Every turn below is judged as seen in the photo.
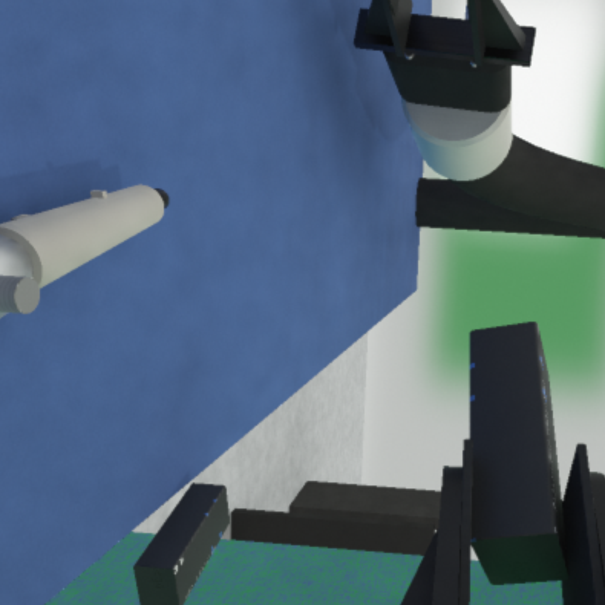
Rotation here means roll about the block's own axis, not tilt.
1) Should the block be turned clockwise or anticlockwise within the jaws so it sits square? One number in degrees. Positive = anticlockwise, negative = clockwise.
-14

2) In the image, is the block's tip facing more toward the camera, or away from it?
Away

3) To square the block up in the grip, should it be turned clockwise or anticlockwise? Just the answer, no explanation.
Clockwise
